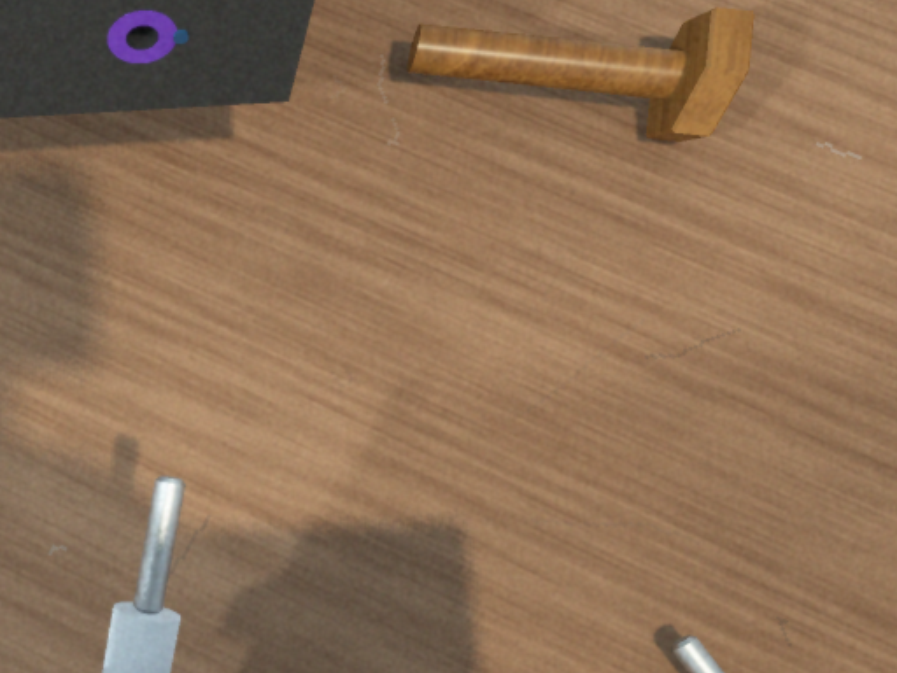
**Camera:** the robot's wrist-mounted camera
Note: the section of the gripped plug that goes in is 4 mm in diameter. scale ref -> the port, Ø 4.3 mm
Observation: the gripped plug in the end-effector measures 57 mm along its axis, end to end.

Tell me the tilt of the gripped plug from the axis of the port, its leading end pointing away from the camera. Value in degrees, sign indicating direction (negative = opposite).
-21

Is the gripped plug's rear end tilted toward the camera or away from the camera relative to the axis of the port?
away

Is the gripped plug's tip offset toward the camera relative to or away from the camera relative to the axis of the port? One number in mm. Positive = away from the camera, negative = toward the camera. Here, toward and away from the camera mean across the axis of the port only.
+6.7

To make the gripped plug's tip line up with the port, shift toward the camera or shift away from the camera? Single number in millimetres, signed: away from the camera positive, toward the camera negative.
-6.7

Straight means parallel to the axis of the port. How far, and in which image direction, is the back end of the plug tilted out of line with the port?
12° to the left

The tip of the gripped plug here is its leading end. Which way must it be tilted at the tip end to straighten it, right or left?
left
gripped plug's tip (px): (171, 477)
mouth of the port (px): (142, 37)
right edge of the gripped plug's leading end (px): (181, 479)
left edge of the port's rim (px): (125, 39)
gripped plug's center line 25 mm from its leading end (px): (138, 660)

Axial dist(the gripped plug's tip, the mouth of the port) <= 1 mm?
no
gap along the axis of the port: 56.6 mm
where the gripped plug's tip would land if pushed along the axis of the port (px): (158, 73)
